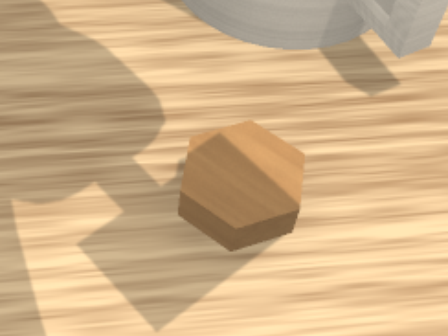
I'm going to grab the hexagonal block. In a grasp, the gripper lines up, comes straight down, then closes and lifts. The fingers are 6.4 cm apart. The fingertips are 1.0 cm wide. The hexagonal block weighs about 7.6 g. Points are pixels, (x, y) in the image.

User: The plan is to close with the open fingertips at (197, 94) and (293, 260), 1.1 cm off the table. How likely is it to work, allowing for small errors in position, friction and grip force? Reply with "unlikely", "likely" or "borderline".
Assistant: borderline
